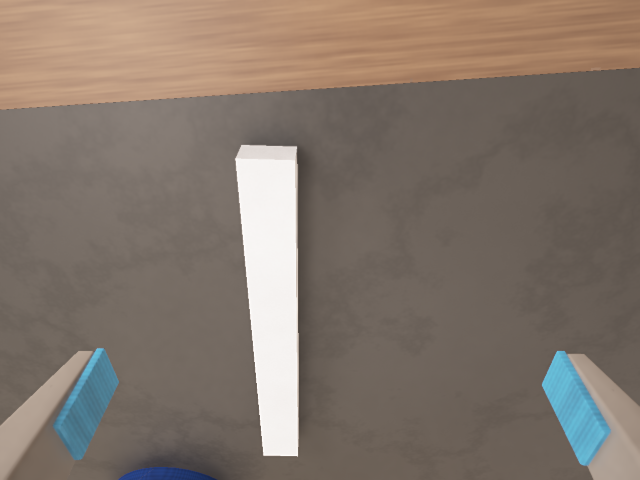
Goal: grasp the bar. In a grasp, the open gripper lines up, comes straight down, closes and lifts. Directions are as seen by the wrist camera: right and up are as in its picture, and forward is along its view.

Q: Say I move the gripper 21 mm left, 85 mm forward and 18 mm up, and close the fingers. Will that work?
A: Yes

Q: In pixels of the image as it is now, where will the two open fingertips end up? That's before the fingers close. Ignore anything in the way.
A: (160, 264) and (392, 265)
